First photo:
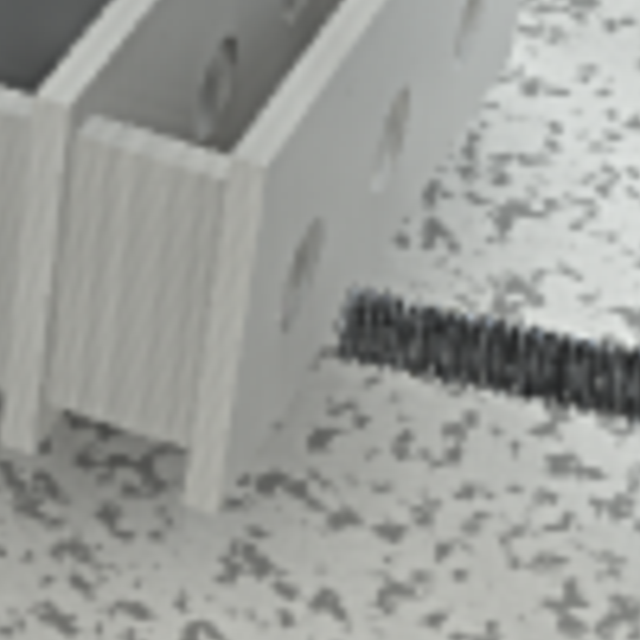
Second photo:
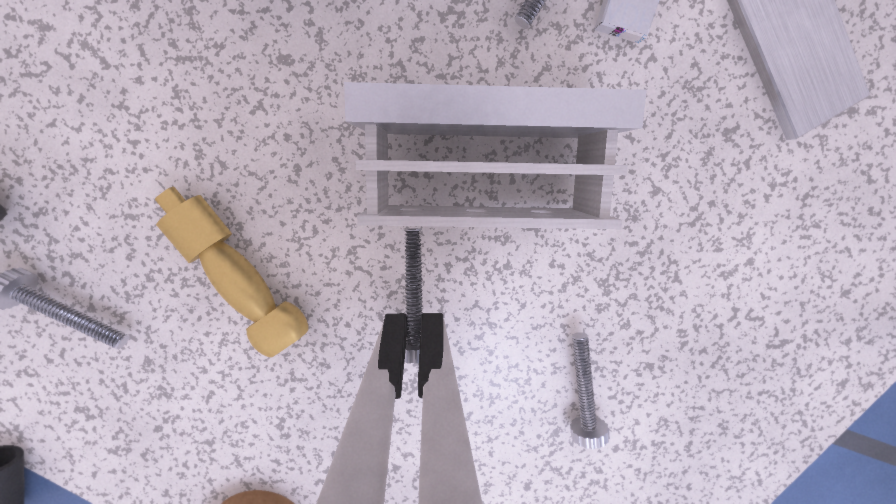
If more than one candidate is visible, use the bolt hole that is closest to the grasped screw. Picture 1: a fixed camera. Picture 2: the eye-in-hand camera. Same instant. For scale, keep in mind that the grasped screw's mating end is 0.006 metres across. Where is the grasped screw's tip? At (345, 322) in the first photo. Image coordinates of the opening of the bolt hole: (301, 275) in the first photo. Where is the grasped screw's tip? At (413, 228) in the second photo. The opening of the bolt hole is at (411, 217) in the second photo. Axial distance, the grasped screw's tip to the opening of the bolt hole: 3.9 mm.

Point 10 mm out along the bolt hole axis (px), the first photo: (428, 315)
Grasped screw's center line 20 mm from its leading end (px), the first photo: (606, 379)
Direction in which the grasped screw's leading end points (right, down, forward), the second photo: [0.00, -0.99, -0.10]
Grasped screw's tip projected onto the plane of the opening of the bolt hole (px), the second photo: (413, 216)
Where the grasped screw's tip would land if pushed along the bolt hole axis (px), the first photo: (297, 307)
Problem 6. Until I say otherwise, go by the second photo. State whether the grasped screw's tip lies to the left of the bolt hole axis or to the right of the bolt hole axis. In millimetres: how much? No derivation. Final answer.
Right, 0.3 mm
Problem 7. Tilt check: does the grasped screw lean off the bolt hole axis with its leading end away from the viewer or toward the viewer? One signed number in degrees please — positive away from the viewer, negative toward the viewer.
6
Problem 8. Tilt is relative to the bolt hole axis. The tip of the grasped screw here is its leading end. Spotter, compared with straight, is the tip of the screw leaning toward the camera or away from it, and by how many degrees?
Away from the camera, 6°
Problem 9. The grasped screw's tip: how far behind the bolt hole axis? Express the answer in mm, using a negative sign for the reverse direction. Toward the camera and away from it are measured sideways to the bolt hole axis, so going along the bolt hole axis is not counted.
3.0
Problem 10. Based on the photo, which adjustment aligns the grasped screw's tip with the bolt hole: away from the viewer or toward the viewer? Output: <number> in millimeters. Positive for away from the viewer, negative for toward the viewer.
-3.0
